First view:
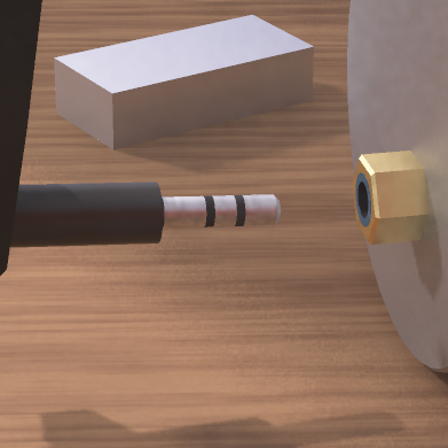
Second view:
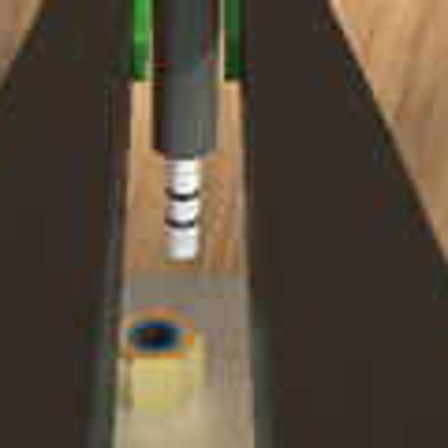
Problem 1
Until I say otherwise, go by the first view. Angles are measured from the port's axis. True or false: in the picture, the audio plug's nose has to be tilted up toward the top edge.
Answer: True
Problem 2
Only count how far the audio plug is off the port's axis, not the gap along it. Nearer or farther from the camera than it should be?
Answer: farther
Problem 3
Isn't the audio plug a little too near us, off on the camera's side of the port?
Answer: No
